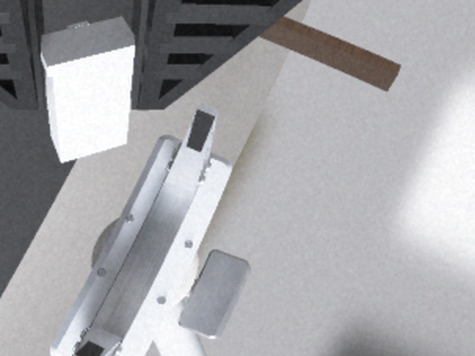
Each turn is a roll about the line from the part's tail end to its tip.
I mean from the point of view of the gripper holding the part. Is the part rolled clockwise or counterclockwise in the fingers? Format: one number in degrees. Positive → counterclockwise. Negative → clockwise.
19.3
